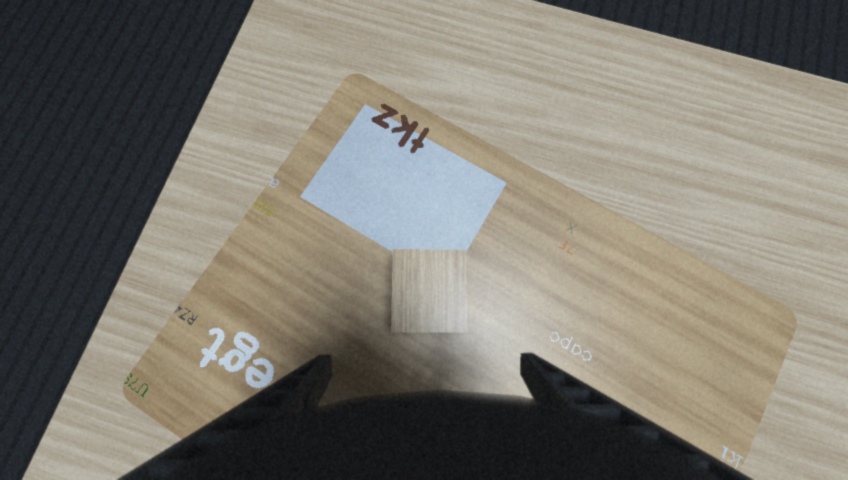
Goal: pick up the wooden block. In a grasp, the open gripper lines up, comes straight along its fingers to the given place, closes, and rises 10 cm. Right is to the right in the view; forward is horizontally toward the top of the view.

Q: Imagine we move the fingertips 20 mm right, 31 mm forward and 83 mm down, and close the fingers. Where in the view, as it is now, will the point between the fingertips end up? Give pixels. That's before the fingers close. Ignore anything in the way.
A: [461, 292]

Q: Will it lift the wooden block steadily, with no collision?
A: No.

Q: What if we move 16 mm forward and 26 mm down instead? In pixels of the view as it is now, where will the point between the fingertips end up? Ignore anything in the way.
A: [426, 318]

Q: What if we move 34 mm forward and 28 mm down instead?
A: [425, 273]

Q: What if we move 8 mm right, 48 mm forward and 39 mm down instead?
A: [442, 245]

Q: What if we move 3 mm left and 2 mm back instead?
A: [415, 369]
